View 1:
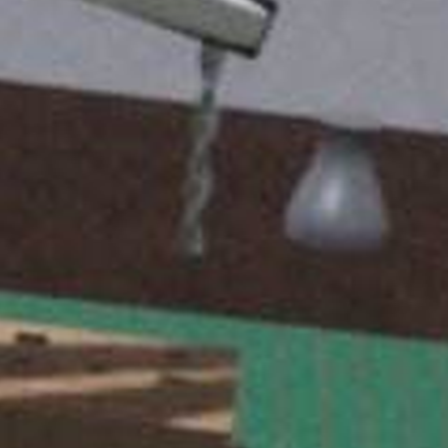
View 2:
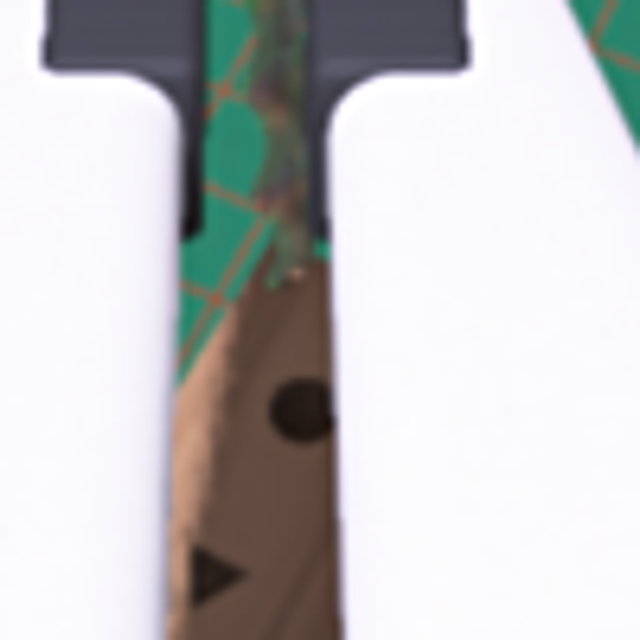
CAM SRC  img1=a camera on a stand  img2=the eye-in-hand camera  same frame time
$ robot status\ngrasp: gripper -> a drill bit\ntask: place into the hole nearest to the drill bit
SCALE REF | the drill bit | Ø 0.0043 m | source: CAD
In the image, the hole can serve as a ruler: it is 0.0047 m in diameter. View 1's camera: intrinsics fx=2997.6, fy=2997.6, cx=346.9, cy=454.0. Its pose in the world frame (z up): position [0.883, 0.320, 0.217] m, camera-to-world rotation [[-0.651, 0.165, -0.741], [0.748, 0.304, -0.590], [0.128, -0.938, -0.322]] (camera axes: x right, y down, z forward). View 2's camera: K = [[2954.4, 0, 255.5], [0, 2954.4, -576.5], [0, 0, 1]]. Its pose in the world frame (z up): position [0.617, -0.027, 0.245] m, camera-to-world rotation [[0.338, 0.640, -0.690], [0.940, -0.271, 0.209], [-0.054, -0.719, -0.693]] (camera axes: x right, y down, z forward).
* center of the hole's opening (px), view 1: (178, 356)
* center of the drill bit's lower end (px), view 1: (189, 251)
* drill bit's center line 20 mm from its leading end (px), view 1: (203, 133)
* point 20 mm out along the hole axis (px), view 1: (191, 241)
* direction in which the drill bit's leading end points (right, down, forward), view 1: [-0.13, 0.94, 0.32]
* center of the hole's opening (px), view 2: (304, 410)
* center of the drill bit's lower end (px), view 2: (292, 263)
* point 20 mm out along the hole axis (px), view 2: (290, 245)
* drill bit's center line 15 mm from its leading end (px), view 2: (280, 124)
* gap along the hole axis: 18.2 mm
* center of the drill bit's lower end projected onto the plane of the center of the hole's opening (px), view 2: (305, 412)
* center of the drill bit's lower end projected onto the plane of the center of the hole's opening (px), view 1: (177, 356)
